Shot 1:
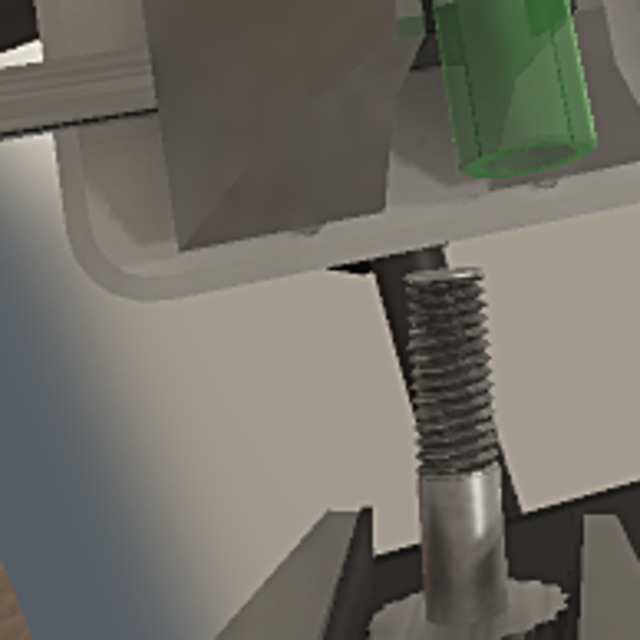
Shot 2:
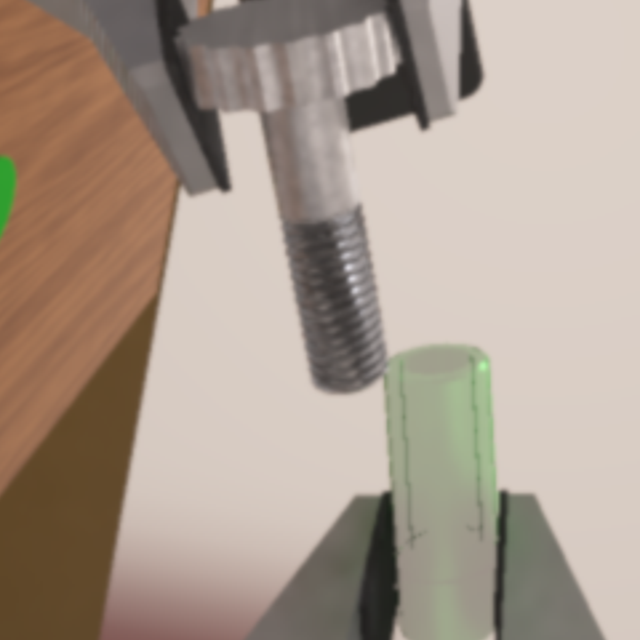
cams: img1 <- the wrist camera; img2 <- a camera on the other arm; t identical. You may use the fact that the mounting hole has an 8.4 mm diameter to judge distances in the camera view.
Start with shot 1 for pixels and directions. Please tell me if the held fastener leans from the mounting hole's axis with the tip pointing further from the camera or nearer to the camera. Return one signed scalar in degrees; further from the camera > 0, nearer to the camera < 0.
-12
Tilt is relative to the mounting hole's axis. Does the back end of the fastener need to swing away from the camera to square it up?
No
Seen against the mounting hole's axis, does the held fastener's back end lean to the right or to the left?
left
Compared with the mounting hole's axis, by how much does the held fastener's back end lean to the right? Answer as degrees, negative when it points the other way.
-5
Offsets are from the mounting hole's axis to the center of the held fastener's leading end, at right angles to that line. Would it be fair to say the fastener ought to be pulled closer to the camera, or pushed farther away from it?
pulled
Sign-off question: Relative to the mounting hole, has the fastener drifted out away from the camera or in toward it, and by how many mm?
Out away from the camera, 16 mm
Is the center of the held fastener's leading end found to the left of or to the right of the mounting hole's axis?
left
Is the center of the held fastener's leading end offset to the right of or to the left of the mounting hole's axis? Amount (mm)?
left, 9 mm
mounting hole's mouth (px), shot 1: (529, 159)
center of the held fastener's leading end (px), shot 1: (444, 271)
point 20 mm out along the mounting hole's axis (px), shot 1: (570, 391)
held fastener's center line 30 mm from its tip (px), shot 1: (466, 594)
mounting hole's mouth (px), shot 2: (436, 360)
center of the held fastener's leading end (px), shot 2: (350, 373)
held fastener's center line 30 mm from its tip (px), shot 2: (298, 90)
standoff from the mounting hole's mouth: 6 mm
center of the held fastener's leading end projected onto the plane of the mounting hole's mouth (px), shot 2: (354, 427)
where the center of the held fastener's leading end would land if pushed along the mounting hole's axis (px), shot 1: (435, 214)
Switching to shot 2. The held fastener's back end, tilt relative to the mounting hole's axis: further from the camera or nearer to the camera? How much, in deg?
nearer, 12 degrees
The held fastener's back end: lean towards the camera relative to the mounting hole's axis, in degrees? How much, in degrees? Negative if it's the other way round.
12
